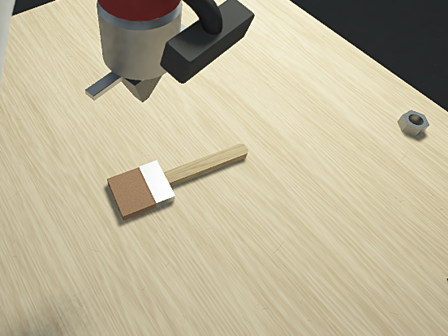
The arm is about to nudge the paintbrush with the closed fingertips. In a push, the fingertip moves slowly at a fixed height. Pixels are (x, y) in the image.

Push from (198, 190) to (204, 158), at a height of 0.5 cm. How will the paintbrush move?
It slides, and turns counterclockwise by about 15° (seen from above).
